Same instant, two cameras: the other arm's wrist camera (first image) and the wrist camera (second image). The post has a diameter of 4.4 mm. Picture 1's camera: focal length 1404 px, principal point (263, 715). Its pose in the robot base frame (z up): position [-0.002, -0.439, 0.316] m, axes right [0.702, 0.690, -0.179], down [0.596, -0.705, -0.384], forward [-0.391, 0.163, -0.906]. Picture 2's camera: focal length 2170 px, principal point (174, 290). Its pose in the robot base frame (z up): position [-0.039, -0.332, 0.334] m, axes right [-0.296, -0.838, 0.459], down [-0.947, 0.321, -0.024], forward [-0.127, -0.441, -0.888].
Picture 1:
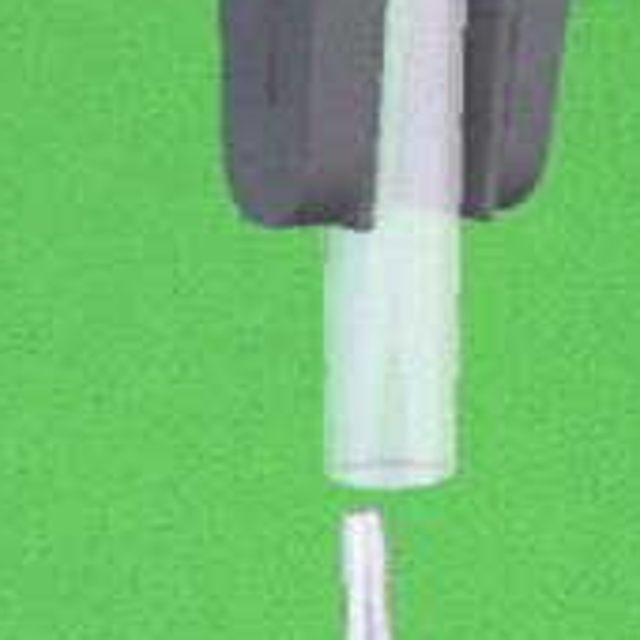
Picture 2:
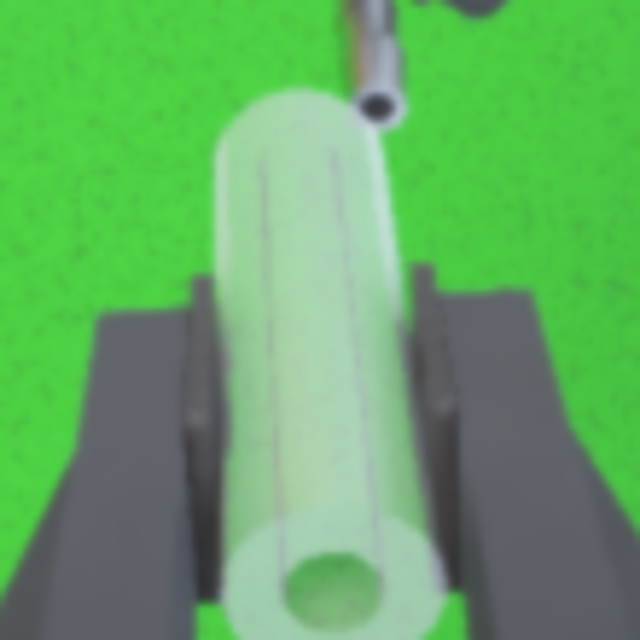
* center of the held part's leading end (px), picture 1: (390, 473)
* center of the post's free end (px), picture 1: (361, 510)
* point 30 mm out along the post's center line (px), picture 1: (337, 90)
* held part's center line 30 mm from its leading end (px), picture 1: (391, 63)
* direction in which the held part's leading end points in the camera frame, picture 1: [0.03, 0.91, 0.41]
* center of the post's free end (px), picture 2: (377, 107)
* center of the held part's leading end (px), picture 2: (298, 162)
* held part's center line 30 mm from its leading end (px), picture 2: (322, 461)
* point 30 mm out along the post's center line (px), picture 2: (420, 433)
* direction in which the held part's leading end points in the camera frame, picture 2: [0.01, -0.54, 0.84]
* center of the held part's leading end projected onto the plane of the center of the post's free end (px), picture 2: (297, 147)
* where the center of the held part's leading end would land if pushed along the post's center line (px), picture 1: (391, 494)

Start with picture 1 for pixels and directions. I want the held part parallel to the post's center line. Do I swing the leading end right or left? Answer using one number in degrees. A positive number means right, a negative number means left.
+3

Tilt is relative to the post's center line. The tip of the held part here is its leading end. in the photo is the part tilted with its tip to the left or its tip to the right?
left

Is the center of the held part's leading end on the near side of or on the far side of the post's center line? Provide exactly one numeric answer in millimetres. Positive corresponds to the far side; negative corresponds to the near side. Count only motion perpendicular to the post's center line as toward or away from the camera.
+5.1

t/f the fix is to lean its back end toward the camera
false

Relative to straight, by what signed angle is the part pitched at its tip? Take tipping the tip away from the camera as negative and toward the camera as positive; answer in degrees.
-4°

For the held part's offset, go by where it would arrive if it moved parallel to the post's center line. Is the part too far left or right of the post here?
right
